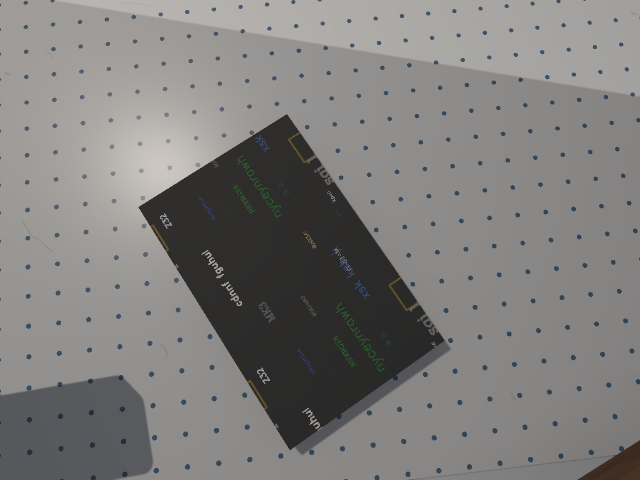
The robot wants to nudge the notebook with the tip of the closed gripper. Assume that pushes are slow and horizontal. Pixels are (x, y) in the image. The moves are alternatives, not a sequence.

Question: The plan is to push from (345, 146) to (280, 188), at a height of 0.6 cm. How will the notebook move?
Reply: It slides, and turns counterclockwise by about 20° (seen from above).

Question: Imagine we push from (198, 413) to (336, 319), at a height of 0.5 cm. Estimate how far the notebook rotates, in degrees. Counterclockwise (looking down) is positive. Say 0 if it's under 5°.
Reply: 32

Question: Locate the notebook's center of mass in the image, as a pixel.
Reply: (289, 273)

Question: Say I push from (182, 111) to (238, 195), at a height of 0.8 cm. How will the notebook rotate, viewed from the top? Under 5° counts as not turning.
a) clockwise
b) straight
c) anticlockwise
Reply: b

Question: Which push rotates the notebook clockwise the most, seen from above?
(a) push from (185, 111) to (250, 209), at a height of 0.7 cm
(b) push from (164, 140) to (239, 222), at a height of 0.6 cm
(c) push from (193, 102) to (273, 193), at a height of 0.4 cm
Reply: (c)

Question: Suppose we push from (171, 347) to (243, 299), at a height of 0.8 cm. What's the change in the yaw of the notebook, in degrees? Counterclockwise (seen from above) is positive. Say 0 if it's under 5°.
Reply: 0

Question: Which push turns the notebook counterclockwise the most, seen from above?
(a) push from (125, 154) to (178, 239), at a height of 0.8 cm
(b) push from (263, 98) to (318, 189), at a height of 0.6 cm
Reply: (a)
